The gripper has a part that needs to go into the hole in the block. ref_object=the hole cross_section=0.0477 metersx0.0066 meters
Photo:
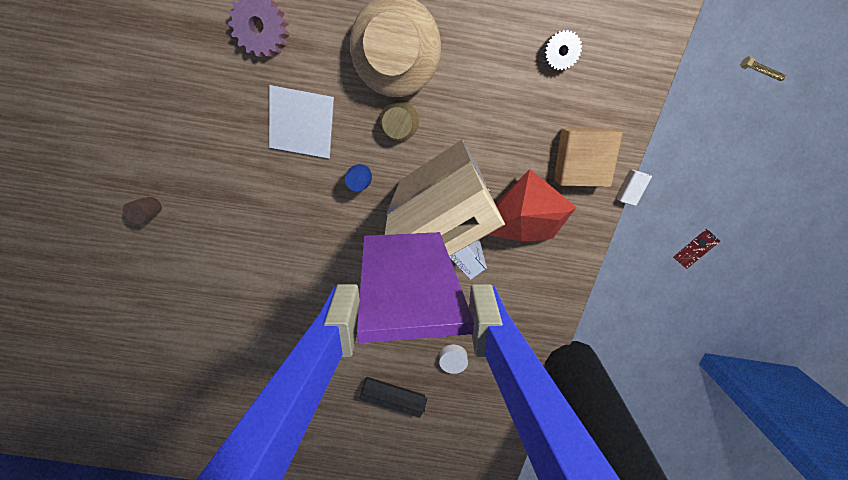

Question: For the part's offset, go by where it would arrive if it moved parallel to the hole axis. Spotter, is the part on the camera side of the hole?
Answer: Yes
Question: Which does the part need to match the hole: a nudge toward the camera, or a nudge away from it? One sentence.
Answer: It needs a nudge away from the camera.
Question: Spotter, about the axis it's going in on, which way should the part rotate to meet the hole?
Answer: Counterclockwise
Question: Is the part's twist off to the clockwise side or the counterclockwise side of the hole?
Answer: clockwise
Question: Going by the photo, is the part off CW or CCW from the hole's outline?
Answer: It's off 34° CW.
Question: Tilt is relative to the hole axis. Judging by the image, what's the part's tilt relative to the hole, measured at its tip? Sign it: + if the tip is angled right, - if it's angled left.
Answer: -5°
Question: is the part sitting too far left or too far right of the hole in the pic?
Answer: too far left
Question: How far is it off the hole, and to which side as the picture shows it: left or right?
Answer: 26.9 mm to the left
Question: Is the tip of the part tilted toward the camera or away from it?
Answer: away
